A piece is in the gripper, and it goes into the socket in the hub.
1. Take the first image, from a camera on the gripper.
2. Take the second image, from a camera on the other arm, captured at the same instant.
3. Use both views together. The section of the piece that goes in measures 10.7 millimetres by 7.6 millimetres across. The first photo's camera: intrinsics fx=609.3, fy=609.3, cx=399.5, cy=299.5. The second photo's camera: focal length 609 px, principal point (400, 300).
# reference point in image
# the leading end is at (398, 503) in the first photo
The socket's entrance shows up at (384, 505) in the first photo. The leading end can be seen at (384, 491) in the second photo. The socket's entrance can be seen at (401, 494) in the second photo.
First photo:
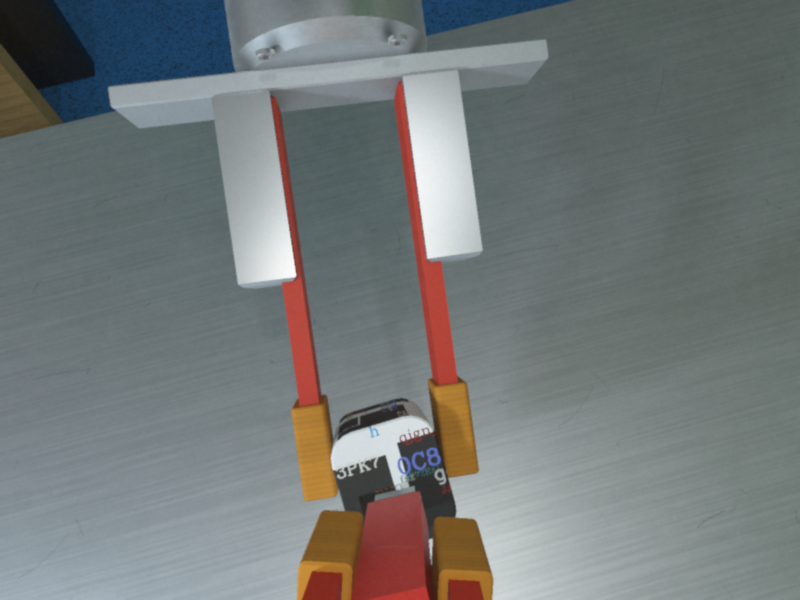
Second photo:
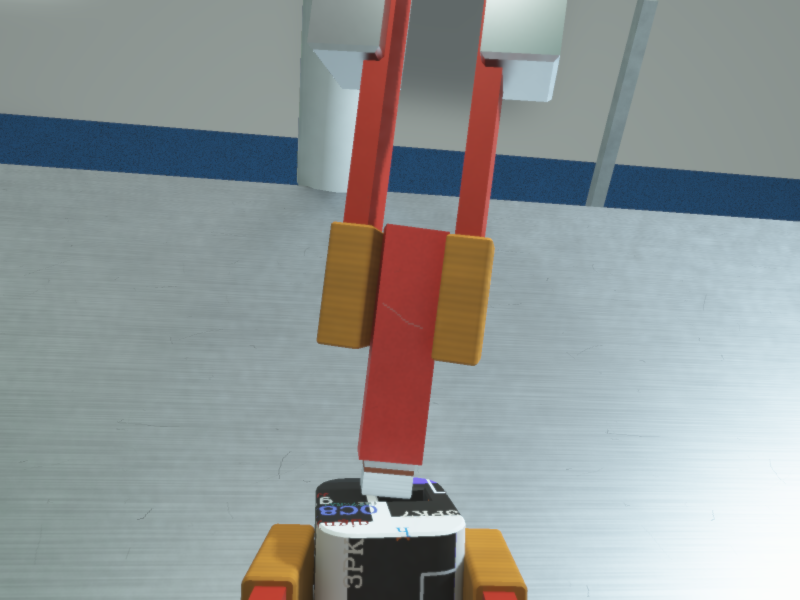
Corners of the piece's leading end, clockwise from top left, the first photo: (376, 494), (413, 486), (419, 512), (382, 520)
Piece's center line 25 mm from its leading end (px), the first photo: (396, 541)
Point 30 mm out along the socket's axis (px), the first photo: (390, 549)
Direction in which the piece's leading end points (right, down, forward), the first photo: [0.01, -0.01, 1.00]
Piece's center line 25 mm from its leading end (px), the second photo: (398, 379)
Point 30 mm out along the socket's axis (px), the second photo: (406, 359)
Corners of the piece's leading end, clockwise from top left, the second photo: (361, 484), (405, 488), (409, 498), (362, 494)
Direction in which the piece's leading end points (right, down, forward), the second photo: [-0.12, 0.99, 0.00]
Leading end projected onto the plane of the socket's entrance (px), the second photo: (384, 494)
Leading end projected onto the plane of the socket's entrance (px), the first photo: (397, 502)
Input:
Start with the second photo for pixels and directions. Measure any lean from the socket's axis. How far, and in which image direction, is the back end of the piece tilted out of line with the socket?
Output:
5° to the right
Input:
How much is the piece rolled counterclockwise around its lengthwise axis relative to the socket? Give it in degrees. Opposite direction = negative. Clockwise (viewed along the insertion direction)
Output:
-3
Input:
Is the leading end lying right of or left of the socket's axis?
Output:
Left
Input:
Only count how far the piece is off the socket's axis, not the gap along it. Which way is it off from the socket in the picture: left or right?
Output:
Left
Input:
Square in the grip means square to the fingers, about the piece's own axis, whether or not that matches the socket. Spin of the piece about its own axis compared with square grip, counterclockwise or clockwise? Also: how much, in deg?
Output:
16 degrees counterclockwise
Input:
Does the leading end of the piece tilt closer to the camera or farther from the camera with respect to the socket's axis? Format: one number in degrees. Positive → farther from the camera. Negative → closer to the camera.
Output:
-1
